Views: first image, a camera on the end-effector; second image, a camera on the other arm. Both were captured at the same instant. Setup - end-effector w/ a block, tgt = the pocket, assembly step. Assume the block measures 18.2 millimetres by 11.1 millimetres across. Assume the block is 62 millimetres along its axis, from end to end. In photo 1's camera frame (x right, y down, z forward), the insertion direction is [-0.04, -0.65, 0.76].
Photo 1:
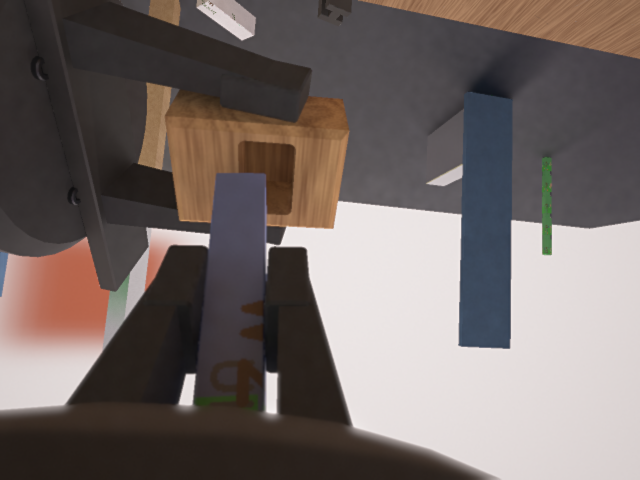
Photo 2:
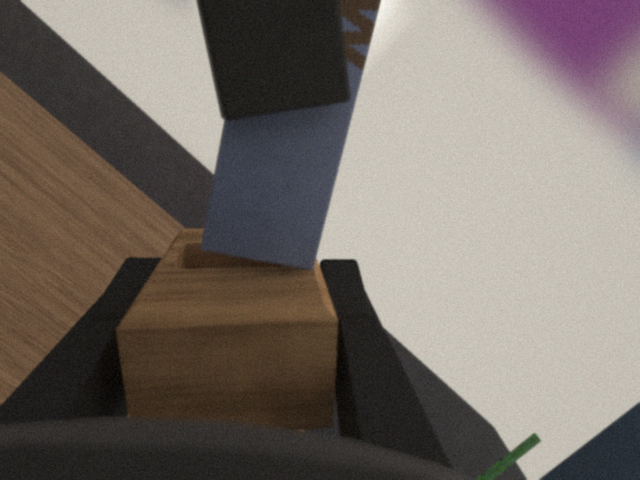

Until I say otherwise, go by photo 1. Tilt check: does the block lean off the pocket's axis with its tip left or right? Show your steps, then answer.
Tip at [243, 198]
30 mm back along its center line: [238, 310]
If it were straight, that would be at [227, 290]
The difference has a component of 13.0 px right
At about 5.22 px/mm, that's 13.0 / 5.22 = 2.5 mm
Its back end leans asin(2.5 / 30) = 5° that way, so its tip points left
=> Left
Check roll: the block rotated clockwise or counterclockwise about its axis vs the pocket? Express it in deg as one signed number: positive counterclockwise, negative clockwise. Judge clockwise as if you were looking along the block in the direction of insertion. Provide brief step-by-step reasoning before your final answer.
Across its tip, its midline runs from [221, 198] to [264, 198]
Matched to the pocket, that would run from [221, 198] to [264, 199]
So it's rolled about 2° counterclockwise
=> 2
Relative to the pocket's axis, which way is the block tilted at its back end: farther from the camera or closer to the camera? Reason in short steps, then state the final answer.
If it were straight, the block would be seen about 36° from end-on
It's seen about 48° from end-on
Its back end leans 48 - 36 = 12° farther from the camera, so its tip points closer to the camera
=> Farther
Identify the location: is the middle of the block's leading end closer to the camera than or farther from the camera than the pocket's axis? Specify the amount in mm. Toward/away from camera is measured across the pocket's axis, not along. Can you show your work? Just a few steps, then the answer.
Photo 1: tip at [243, 198], pocket at [266, 180]
Photo 2: tip at [257, 251], pocket at [235, 254]
Let g be the gap along the axis, d the offset away from photo 1's camera, and s the offset to the right in photo 1
s ≈ -4.9 mm
In photo 1 it looks 5.1 mm out along the axis: 0.54 g + 0.84 d + 0.04 s = 5.1
In photo 2 it looks 0.2 mm out along the axis: 0.94 g - 0.06 d + 0.34 s = 0.2
Solving: g = 2.3 mm, d = 4.8 mm
=> Farther, 4.8 mm
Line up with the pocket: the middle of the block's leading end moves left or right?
Right
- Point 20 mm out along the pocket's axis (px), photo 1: [260, 232]
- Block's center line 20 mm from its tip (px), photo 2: [283, 134]
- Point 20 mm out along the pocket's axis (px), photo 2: [230, 142]
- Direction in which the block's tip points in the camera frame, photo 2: [-0.24, 0.94, 0.22]
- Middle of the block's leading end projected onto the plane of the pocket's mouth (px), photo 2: [257, 264]
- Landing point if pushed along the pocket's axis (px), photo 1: [244, 193]
